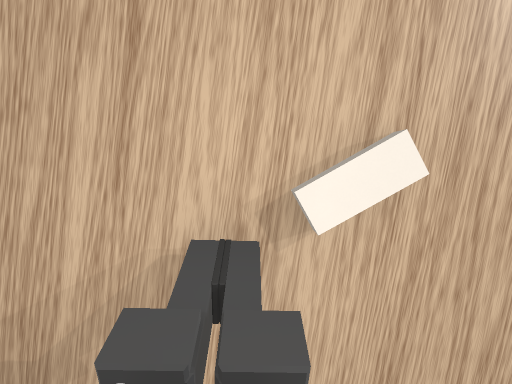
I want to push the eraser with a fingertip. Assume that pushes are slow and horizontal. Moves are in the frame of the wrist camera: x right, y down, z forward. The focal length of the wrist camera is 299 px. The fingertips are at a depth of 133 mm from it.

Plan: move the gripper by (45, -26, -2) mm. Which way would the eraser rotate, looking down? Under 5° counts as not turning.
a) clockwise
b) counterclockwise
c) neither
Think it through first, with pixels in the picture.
The push goes from (225, 256) to (328, 198).
In the picture, it goes mostly right.
The center of mass is at (357, 182).
The push's line passes through the center of mass.
Pushing right, through the center of mass, slides it with almost no turn.
Answer: c
